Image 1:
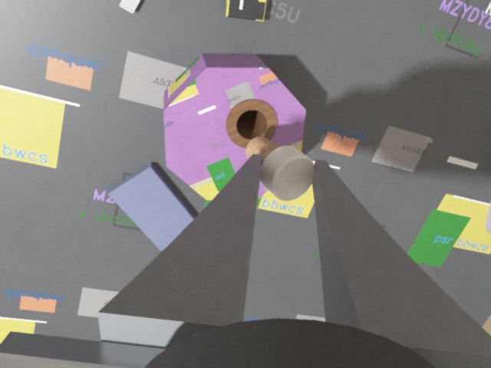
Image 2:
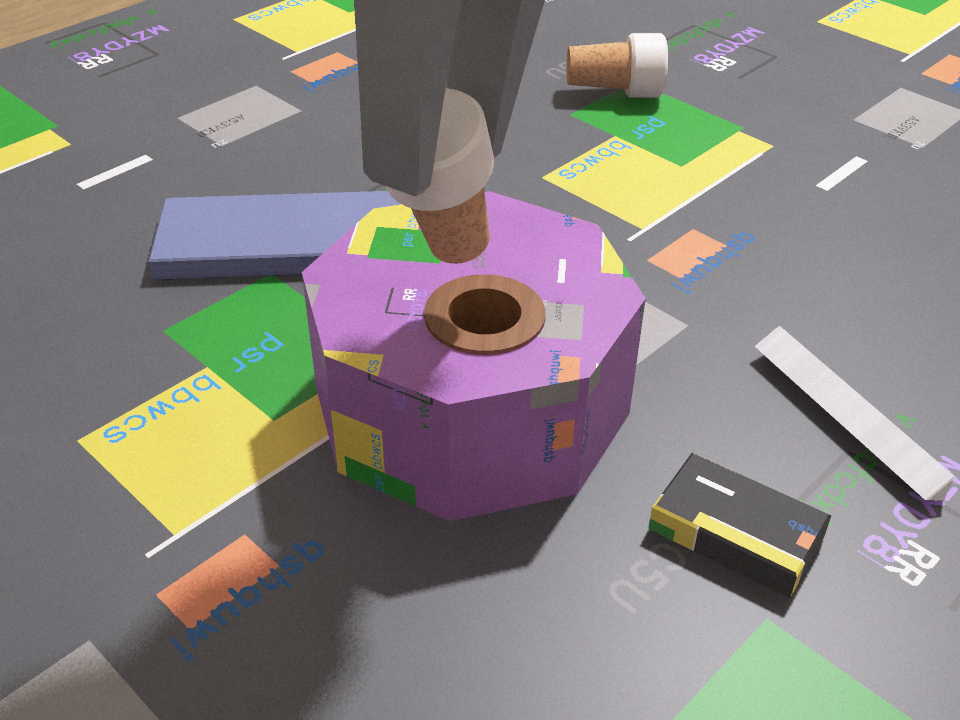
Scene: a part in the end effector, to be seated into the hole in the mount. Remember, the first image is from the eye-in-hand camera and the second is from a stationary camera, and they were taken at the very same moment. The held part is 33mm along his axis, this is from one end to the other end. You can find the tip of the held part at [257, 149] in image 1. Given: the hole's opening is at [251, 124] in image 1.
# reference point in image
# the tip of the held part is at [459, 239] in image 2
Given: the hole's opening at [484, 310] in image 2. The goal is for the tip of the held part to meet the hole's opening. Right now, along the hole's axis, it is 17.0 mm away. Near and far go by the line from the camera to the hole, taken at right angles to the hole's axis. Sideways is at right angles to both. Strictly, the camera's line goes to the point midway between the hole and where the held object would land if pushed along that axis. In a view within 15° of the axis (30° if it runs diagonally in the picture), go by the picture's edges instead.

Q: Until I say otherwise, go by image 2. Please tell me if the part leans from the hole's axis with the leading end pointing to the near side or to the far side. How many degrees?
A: far side, 15°
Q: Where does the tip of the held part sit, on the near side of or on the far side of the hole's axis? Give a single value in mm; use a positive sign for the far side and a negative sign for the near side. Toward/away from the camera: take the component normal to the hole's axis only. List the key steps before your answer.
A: Image 2: leading end at [459, 239], hole at [484, 310]
Image 1: leading end at [257, 149], hole at [251, 124]
Let g be the gap along the axis, d the offset away from image 2's camera, and s the offset to the right in image 2
s ≈ -5.6 mm
In image 2 it looks 15.0 mm out along the axis: 0.78 g + 0.63 d + 0.01 s = 15.0
In image 1 it looks -2.9 mm across the axis (right is positive): -1.0 d - 0.01 s = -2.9
Solving: g = 16.9 mm, d = 3.0 mm
Answer: 3.0
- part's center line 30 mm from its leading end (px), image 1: [291, 176]
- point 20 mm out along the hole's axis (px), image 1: [259, 139]
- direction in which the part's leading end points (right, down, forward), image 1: [-0.46, -0.46, 0.76]
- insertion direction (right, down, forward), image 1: [-0.16, -0.47, 0.87]
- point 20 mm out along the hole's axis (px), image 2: [486, 235]
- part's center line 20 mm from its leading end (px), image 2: [440, 174]
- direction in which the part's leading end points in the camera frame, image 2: [0.17, 0.54, 0.82]
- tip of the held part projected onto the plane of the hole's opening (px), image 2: [459, 302]
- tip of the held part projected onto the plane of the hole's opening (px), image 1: [251, 136]
